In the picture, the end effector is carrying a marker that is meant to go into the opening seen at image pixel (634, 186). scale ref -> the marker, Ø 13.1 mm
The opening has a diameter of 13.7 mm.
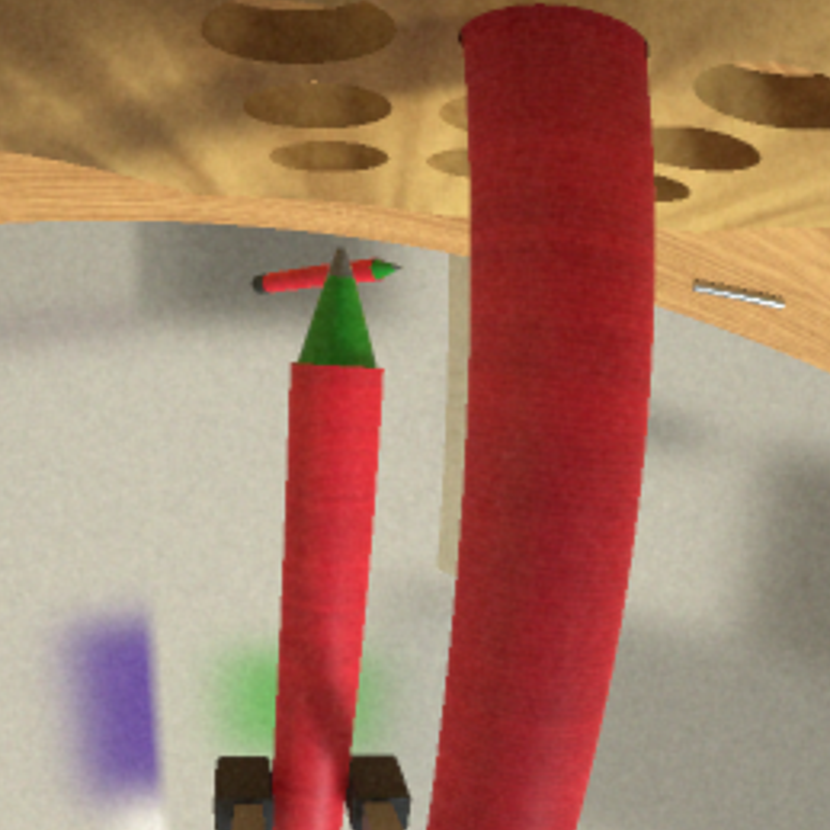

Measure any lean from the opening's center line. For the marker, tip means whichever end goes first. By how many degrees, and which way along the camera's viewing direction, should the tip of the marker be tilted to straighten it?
2° away from the camera
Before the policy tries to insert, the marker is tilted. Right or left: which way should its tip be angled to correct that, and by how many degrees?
Left, 2 degrees
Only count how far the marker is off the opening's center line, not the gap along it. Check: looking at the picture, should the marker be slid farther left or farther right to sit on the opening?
Farther right
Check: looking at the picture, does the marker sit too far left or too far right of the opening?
Too far left
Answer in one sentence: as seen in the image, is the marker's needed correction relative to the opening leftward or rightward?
Its needed correction is rightward.
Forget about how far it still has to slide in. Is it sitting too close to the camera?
No
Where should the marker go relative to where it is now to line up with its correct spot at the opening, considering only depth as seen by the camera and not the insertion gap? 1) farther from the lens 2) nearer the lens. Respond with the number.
2
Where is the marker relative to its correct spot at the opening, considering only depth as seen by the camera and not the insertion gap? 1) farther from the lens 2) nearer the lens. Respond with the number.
1
